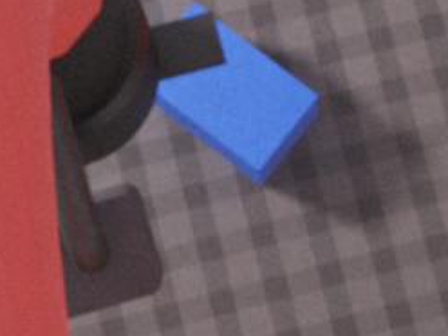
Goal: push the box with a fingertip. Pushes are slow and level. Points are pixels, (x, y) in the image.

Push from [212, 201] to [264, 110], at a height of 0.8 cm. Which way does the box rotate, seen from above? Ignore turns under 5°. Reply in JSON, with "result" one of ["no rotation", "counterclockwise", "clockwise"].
{"result": "counterclockwise"}
